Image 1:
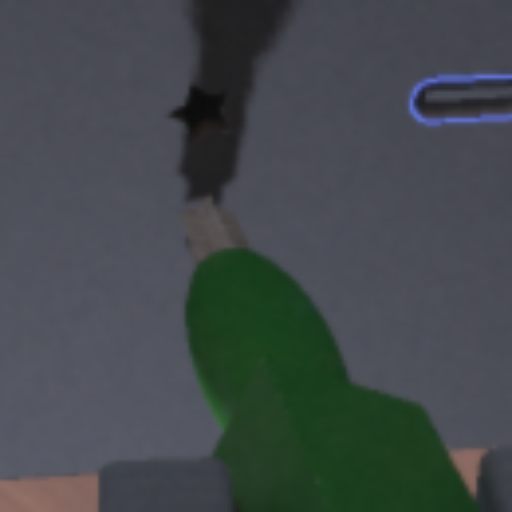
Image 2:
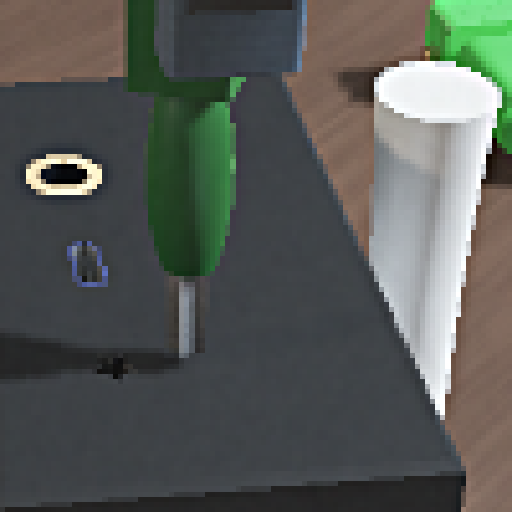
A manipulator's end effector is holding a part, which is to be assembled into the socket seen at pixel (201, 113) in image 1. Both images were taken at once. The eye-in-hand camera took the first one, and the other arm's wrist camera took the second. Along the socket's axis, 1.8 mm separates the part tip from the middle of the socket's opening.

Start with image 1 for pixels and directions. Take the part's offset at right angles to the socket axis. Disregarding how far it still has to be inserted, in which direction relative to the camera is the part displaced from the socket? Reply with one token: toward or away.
away
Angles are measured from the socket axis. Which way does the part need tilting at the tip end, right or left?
Right
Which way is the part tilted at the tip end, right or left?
Left
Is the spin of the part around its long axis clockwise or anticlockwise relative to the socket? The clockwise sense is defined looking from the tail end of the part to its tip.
clockwise
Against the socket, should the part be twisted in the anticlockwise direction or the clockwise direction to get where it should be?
anticlockwise
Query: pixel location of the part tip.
[204, 220]
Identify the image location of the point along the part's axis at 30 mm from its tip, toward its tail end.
[297, 431]
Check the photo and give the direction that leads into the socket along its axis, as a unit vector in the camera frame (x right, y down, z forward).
[-0.09, -0.62, 0.78]
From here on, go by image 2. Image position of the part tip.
[187, 348]
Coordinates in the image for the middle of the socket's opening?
[114, 367]
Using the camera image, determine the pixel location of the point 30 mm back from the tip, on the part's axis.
[191, 96]
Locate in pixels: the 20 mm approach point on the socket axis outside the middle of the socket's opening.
[119, 211]
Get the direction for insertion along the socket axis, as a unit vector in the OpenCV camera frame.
[-0.01, 0.84, 0.54]
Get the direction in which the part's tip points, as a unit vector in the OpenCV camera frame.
[0.02, 0.88, 0.47]
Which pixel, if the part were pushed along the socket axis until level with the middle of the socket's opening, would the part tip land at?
[186, 362]
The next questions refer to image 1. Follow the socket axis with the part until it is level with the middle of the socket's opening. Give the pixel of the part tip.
[201, 209]
